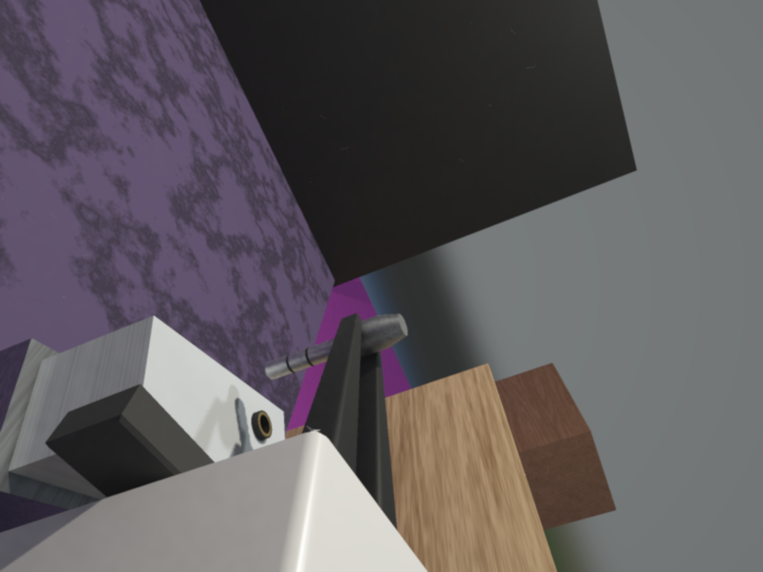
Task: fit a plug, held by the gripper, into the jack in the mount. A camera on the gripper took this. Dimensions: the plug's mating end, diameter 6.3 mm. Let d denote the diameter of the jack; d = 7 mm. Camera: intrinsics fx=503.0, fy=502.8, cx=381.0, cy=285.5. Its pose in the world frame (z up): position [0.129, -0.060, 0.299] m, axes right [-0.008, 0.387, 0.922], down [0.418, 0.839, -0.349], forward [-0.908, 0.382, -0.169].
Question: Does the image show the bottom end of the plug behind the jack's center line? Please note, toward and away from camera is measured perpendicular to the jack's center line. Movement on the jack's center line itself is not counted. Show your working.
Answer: Tip at [268, 371], jack at [264, 424]
Gap along the axis ≈ 11.0 mm
Pushed straight in, it lands at [240, 381]
Its miss has a component of 10.7 px toward the viewer
Scale that way ≈ 1.36 px/mm
Offset = 10.7 / 1.36 = 7.9 mm
So: no

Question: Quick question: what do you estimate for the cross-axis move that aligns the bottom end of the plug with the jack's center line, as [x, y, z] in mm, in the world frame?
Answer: [1.8, 18.7, 0.0]

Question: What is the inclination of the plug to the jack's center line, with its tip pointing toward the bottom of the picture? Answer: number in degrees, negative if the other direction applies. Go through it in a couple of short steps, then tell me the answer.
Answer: Tip at [268, 371]
50 mm back along its center line: [400, 325]
If it were straight, that would be at [403, 322]
The difference has a component of 2.7 px toward the bottom of the picture
At about 3.09 px/mm, that's 2.7 / 3.09 = 0.9 mm
Its tail end leans asin(0.9 / 50) = 1° that way, so its tip points toward the top of the picture
So: -1

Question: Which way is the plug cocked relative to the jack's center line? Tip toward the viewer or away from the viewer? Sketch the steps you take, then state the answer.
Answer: If it were straight, the plug would be seen about 65° from end-on
It's seen about 60° from end-on
Its tail end leans 65 - 60 = 5° toward the viewer, so its tip points away from the viewer
So: away

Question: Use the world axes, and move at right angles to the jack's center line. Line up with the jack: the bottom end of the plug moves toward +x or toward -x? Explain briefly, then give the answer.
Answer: Move toward the bottom of the picture ≈ 17.0 mm, along [0.51, 0.86, 0.00]
Move away from the viewer ≈ 7.9 mm, along [-0.86, 0.51, 0.00]
x: 17.0 × 0.51 + 7.9 × -0.86 = 1.9 mm
So: +x

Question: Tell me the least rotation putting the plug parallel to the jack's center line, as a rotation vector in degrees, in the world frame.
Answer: [-2, -5, 0]

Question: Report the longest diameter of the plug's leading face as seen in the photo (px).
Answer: 13 px

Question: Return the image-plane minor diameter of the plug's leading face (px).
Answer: 7 px

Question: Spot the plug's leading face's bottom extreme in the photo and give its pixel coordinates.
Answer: [270, 377]

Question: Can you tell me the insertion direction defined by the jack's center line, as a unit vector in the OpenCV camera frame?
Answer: [-0.92, 0.35, 0.17]

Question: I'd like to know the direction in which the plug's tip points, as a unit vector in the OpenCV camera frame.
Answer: [-0.90, 0.34, 0.26]

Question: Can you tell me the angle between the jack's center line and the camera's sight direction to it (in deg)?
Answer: 63 deg
